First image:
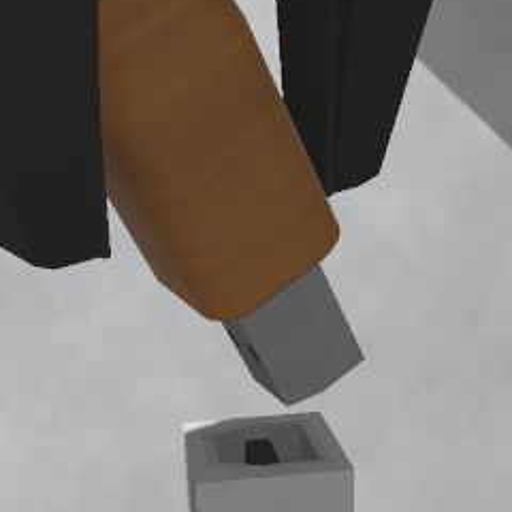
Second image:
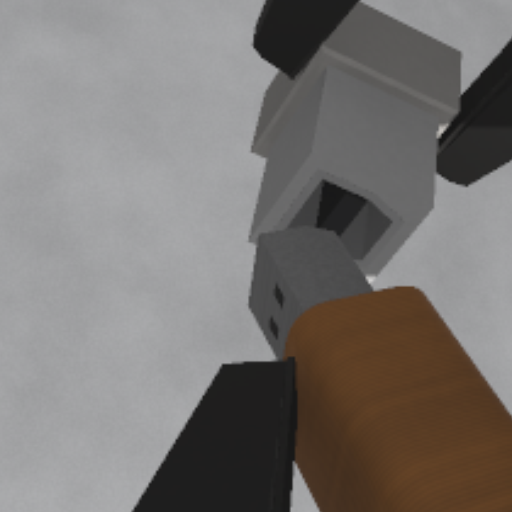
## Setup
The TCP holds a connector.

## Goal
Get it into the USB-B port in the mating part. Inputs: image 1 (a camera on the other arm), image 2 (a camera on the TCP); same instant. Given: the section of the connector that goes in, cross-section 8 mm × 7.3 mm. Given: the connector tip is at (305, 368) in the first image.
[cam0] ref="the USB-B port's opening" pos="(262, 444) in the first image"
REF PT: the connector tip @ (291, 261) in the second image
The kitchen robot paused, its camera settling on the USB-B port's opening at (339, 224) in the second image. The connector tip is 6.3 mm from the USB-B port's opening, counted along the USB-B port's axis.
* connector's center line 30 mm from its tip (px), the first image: (137, 49)
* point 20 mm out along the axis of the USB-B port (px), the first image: (254, 207)
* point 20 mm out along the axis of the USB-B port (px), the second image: (313, 403)
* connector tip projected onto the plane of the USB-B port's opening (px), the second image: (300, 210)
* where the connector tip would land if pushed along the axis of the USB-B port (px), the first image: (306, 439)

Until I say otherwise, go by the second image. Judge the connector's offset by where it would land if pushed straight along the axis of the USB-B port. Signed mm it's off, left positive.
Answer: 3.7 mm

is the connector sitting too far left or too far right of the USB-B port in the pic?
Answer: too far left

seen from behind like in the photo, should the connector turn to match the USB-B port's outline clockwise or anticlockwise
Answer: clockwise

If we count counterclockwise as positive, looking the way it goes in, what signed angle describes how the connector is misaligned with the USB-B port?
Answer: 18°

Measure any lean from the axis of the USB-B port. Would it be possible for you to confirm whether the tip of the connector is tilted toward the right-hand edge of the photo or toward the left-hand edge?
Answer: It is tilted toward the left-hand edge.

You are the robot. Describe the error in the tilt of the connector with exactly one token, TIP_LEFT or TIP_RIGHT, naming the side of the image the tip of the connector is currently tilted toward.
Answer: TIP_LEFT

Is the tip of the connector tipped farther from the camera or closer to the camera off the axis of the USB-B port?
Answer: farther

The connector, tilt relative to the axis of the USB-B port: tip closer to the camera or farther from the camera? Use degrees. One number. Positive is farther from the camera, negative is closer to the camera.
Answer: +8

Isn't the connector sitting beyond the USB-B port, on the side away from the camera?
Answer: No

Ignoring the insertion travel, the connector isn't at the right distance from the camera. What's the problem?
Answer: It's too close to the camera.
